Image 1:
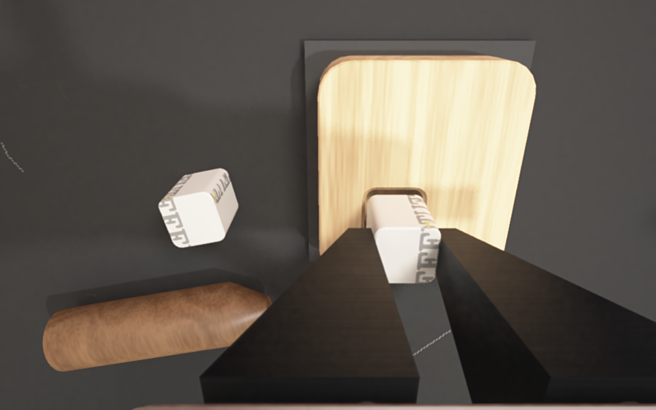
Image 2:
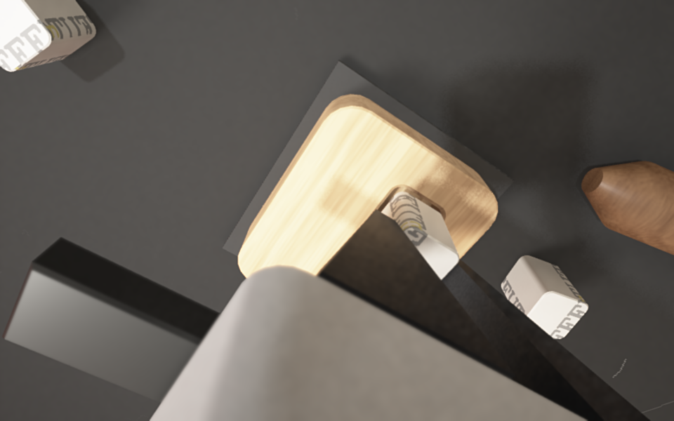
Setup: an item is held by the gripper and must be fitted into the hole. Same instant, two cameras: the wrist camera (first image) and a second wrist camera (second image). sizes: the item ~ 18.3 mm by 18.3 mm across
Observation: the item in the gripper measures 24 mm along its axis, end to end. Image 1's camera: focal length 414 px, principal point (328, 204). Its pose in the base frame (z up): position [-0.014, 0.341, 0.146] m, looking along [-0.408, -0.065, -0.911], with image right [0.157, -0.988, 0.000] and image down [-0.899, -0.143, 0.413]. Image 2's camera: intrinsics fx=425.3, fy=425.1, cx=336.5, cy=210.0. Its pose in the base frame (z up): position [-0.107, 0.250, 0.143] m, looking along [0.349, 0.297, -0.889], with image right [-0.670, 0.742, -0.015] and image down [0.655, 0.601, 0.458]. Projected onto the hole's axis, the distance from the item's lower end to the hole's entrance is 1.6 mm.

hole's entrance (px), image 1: (393, 217)
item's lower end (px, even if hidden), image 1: (394, 219)
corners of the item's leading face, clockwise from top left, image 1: (369, 195), (422, 195), (417, 242), (366, 242)
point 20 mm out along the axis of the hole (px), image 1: (403, 247)
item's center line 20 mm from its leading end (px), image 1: (404, 250)
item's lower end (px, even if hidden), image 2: (405, 223)
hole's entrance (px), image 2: (404, 221)
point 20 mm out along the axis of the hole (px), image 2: (413, 254)
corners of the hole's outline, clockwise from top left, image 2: (398, 184), (445, 214), (410, 255), (364, 228)
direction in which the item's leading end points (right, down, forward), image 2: [0.02, -0.46, 0.89]
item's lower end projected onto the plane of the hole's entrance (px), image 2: (405, 220)
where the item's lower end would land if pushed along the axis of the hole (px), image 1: (393, 217)
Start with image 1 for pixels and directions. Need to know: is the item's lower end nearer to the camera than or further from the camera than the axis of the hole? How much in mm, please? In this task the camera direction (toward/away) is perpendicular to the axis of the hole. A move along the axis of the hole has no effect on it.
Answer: further, 0.2 mm
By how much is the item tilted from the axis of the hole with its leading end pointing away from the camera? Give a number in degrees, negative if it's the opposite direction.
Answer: 0
